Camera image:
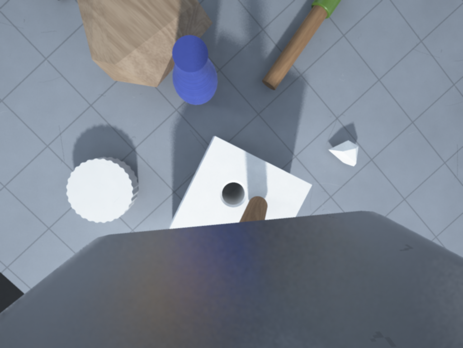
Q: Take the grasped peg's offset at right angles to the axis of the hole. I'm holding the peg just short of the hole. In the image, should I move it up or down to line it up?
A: up
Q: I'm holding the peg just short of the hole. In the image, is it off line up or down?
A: down
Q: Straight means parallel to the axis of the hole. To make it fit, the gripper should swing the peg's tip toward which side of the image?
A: Left
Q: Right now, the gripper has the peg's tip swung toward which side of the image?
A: Right
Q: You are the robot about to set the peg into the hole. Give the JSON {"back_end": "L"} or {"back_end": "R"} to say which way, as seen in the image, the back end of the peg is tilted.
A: {"back_end": "L"}
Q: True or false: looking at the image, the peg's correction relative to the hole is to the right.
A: False
